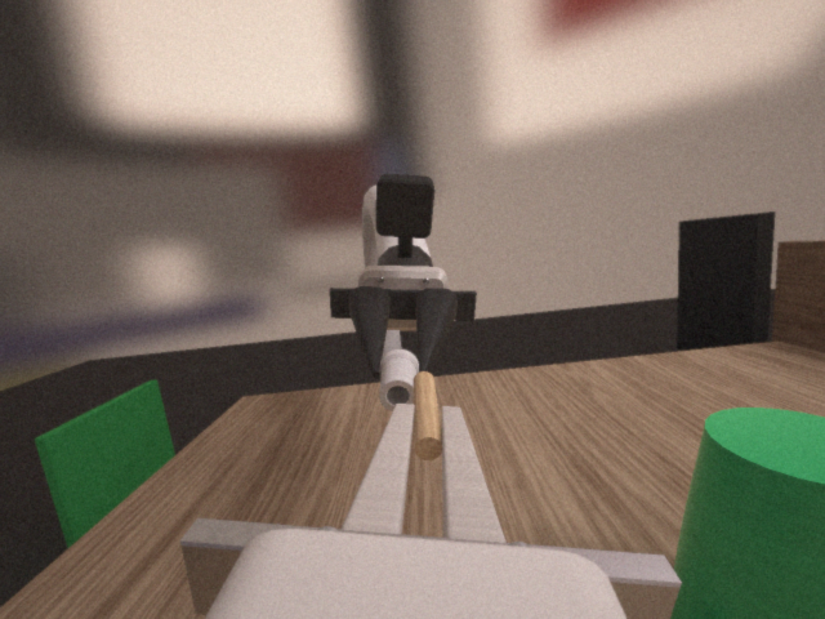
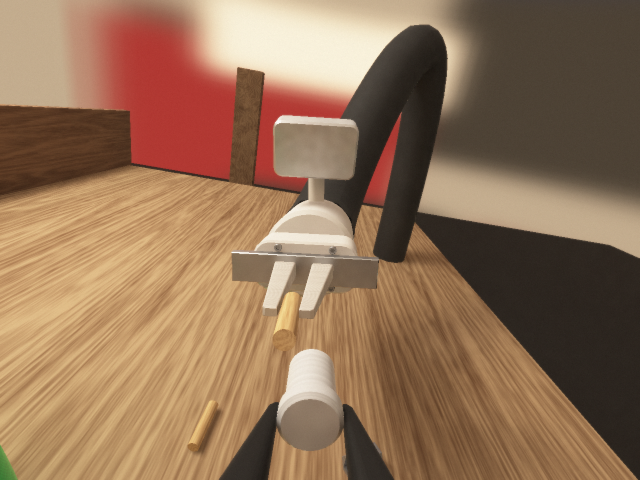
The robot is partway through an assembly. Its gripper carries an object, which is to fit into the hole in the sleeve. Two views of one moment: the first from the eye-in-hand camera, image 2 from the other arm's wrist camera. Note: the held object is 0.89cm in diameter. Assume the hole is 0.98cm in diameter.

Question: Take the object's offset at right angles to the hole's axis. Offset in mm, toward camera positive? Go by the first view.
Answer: 9.3 mm

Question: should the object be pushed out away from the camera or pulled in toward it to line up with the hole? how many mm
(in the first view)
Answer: pushed out away from the camera, 9.3 mm

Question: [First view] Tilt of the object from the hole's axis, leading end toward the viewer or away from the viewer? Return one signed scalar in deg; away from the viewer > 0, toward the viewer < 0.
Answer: 0

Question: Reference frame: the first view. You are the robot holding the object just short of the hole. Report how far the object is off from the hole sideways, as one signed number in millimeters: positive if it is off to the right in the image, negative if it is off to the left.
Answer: +10.9 mm

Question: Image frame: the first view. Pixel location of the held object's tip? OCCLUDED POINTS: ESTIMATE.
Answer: (423, 381)

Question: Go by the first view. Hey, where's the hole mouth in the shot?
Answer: (397, 396)

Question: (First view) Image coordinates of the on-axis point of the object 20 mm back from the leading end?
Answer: (425, 409)

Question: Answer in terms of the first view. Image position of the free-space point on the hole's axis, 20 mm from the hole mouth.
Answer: (396, 426)

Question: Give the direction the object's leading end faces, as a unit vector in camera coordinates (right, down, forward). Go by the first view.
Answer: [-0.01, -0.33, 0.94]

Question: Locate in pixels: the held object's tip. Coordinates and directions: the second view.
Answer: (284, 340)

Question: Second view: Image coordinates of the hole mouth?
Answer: (311, 369)

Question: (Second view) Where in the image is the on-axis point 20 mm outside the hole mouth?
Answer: (312, 342)

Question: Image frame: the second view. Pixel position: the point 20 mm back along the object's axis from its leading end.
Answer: (288, 317)

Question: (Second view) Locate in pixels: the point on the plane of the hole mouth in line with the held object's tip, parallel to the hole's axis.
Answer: (283, 344)

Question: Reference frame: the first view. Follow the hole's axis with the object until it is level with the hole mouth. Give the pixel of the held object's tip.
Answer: (423, 377)

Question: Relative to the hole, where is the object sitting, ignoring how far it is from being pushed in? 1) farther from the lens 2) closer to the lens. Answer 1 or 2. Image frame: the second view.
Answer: 2
